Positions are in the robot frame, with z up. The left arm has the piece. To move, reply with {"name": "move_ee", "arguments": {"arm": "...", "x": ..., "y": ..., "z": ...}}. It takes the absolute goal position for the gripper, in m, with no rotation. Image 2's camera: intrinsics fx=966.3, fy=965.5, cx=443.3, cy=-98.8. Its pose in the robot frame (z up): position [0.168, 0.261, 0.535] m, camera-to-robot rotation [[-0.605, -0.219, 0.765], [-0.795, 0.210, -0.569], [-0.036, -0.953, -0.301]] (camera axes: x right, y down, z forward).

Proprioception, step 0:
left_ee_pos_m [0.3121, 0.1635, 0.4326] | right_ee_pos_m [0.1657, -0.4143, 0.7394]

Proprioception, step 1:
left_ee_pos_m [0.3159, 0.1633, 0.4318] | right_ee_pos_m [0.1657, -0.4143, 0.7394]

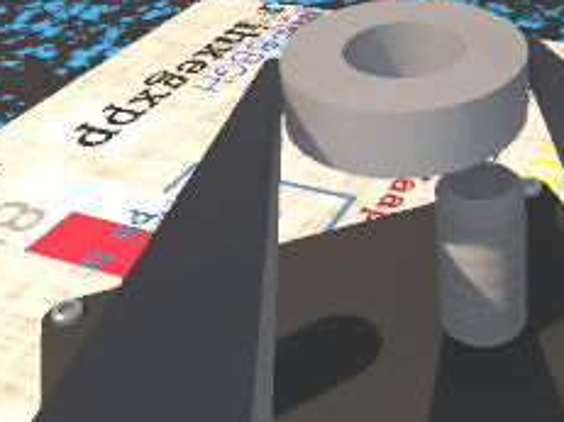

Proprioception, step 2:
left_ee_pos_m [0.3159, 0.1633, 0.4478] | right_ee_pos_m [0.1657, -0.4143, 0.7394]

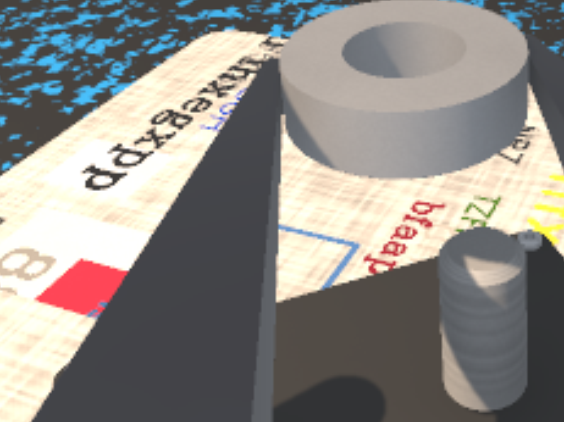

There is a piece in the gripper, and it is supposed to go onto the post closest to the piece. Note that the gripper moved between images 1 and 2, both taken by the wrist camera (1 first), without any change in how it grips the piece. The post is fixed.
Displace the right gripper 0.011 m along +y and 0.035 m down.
{"name": "move_ee", "arguments": {"arm": "right", "x": 0.1657, "y": -0.4033, "z": 0.7044}}
